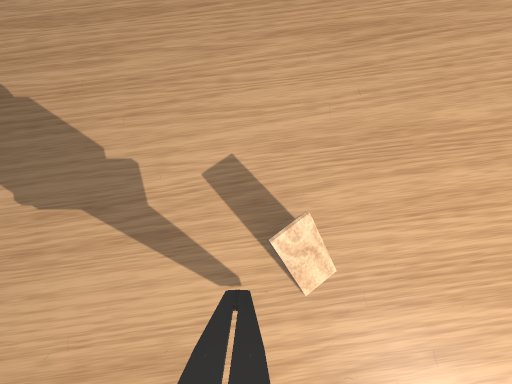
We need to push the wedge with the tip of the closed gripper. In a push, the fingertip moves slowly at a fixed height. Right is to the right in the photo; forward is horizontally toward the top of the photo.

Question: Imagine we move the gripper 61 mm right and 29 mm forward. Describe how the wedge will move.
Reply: It slides, and turns counterclockwise by about 55° (seen from above).
